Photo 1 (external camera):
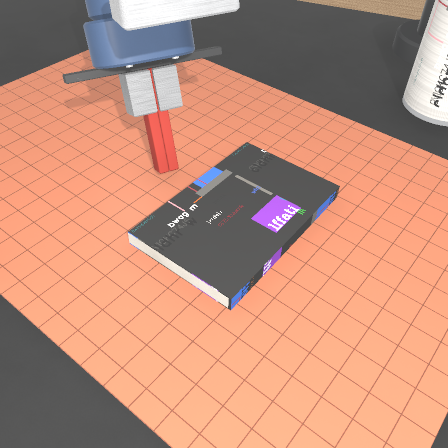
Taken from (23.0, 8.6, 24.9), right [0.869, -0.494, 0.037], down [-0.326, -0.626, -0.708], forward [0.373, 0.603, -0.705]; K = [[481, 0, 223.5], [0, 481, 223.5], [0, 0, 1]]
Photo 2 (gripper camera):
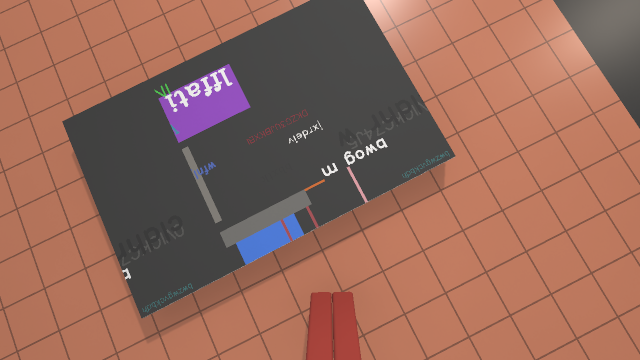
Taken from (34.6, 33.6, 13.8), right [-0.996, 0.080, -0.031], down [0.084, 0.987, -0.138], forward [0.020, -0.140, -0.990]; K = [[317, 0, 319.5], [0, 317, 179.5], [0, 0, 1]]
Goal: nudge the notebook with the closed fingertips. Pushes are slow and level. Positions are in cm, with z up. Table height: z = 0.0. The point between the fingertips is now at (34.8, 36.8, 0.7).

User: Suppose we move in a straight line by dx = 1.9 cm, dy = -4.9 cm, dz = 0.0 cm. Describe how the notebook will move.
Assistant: It slides along with almost no turn.
